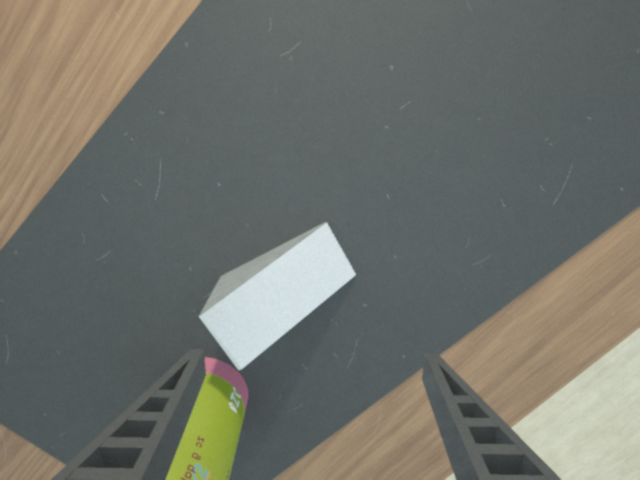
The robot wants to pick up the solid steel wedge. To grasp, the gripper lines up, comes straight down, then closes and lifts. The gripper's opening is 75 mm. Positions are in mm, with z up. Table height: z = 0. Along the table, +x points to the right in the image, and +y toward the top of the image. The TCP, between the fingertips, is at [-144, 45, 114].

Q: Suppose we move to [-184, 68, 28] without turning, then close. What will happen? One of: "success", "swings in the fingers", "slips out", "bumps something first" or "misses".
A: misses

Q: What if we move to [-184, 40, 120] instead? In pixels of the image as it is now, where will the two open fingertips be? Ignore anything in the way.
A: [79, 388] and [305, 392]

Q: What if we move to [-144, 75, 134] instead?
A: [173, 318] and [451, 323]

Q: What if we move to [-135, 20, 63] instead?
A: [256, 341] and [410, 344]
